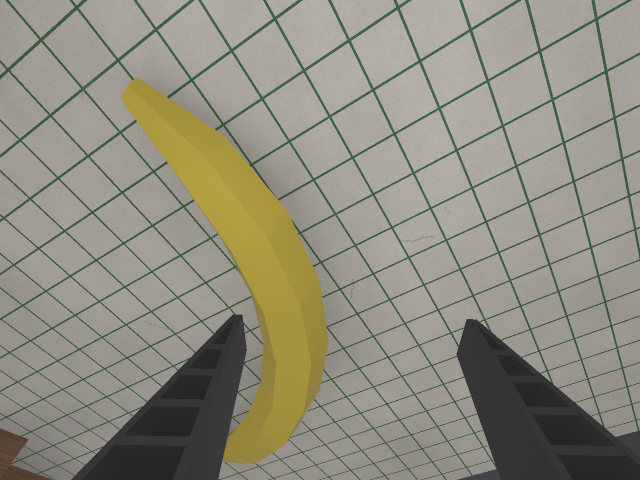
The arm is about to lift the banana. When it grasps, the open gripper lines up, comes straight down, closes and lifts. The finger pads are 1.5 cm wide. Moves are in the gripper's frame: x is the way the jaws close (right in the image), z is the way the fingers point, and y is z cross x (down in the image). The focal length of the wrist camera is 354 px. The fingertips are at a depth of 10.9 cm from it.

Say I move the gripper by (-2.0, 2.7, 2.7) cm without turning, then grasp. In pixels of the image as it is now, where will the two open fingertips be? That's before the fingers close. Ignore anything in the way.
(214, 332) and (376, 336)

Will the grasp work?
Yes.

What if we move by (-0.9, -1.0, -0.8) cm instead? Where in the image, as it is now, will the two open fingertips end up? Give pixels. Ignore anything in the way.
(203, 325) and (446, 330)
